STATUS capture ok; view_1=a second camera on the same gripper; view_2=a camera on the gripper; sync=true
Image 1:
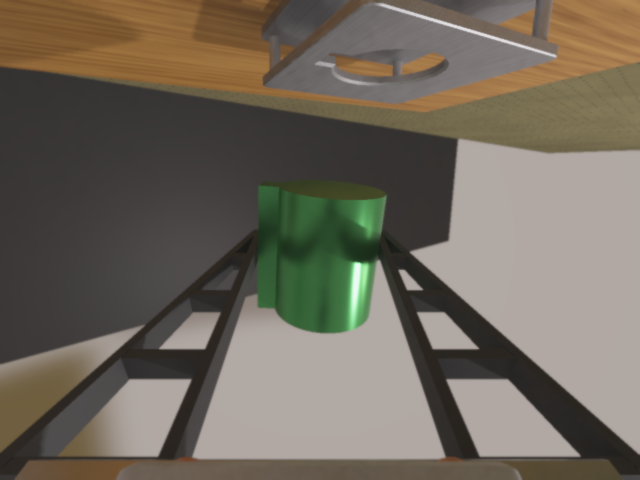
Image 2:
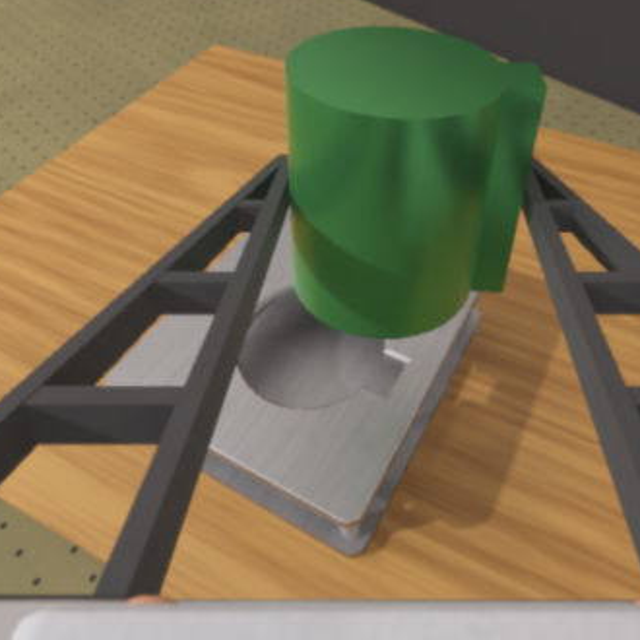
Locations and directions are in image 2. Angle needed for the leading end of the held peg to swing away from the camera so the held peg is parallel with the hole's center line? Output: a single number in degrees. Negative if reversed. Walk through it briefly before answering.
If it were straight, the held peg would be seen about 41° from end-on
It's seen about 48° from end-on
Its rear end leans 48 - 41 = 7° farther from the camera, so its leading end points closer to the camera
Answer: 7
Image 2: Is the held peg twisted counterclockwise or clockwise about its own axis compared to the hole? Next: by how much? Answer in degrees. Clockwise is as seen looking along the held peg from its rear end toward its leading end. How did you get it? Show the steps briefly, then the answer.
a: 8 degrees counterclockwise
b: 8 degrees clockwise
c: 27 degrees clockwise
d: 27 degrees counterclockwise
Across its leading end, its midline runs from [279, 265] to [485, 275]
Matched to the hole, that would run from [296, 236] to [479, 309]
So it's rolled about 27° counterclockwise
Answer: d
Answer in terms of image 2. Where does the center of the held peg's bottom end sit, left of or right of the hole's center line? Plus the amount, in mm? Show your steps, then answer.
Leading end at [383, 270], hole at [312, 339]
Gap along the axis ≈ 45.6 mm
Pushed straight in, it lands at [385, 378]
Its miss has a component of 69.1 px right
Scale that way ≈ 3.5 px/mm
Offset = 69.1 / 3.5 = 19.7 mm
Answer: 19.7 mm right
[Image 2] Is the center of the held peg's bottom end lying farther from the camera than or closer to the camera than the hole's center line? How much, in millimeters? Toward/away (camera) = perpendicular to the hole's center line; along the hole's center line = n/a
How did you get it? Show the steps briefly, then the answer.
Image 2: leading end at [383, 270], hole at [312, 339]
Image 1: leading end at [332, 188], hole at [388, 70]
Let g be the gap along the axis, d the offset away from image 2's camera, and s the offset to the right in image 2
s ≈ 19.7 mm
In image 2 it looks 12.1 mm out along the axis: 0.58 g + 0.81 d - 0.07 s = 12.1
In image 1 it looks 39.3 mm out along the axis: 0.96 g + 0.27 d - 0.01 s = 39.3
Solving: g = 45.7 mm, d = -16.1 mm
Answer: 16.1 mm closer
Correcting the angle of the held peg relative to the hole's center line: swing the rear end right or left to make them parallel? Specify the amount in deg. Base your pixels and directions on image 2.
5 degrees left
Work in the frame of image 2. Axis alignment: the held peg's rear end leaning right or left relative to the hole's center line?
right
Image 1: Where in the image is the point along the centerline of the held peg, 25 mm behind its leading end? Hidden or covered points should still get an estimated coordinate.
[327, 249]
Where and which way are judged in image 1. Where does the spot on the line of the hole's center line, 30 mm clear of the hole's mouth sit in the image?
[384, 149]
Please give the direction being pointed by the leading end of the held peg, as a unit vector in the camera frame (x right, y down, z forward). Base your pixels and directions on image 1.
[0.07, -0.94, -0.32]
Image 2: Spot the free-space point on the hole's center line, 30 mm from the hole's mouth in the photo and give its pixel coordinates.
[302, 272]
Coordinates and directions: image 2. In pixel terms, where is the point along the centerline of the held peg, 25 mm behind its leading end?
[389, 181]
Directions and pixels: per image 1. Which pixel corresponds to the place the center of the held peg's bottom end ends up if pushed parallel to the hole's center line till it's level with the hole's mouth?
[334, 58]
